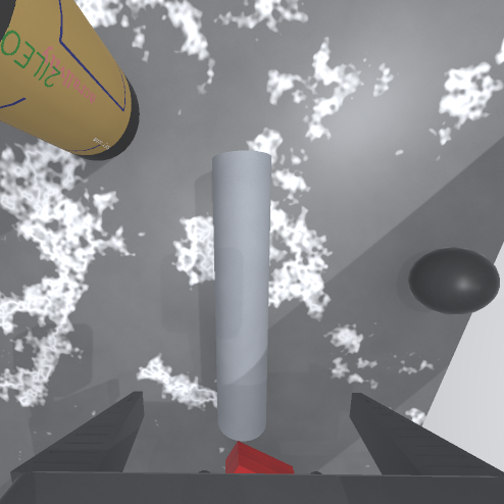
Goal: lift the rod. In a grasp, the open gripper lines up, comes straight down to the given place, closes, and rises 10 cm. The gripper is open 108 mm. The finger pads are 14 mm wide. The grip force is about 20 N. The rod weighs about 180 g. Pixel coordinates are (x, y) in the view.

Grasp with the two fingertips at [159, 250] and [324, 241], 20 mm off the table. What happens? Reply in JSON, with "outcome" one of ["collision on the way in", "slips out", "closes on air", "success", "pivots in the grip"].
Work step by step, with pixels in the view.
Way in: clear.
The fingers overlap it by 17 mm from their tips.
Width at the pads: 36 mm
Once gripped, the pads press on it about 5° from head-on.
Weight: about 180 g
Center of mass: [241, 303], 40 mm horizontally from the middle of where it's gripped
The pads can hold that.
Answer: {"outcome": "success"}
